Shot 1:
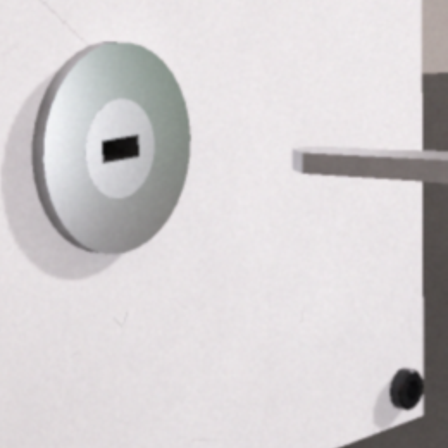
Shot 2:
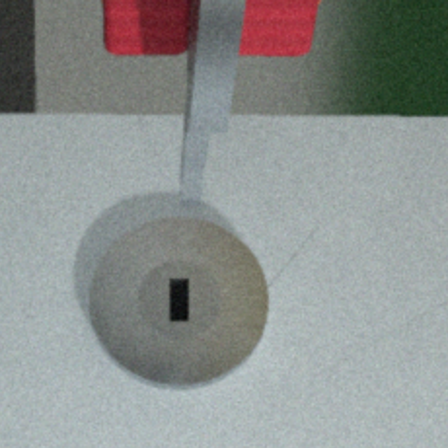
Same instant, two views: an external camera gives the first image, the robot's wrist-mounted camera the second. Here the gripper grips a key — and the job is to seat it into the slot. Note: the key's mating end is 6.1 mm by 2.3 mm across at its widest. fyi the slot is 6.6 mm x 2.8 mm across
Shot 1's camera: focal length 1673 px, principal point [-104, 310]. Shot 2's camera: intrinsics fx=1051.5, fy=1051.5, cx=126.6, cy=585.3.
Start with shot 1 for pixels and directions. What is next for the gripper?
It's lined up and straight, so push it straight in.
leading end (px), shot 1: [297, 158]
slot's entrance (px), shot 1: [120, 148]
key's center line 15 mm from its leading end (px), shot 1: [415, 165]
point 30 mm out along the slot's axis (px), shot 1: [322, 160]
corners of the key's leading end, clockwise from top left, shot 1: [291, 148], [302, 146], [302, 167], [292, 170]
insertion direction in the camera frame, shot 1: [-0.63, -0.12, 0.77]
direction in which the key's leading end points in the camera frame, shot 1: [-0.63, -0.12, 0.77]
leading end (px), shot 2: [189, 200]
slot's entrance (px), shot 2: [179, 299]
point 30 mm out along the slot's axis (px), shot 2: [190, 185]
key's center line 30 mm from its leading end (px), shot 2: [206, 24]
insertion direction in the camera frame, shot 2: [0.01, 0.17, 0.98]
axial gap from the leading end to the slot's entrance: 26.7 mm
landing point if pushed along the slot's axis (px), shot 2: [179, 299]
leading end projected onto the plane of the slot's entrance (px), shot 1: [120, 148]
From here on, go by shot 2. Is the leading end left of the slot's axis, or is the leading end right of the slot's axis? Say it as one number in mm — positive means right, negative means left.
0.1
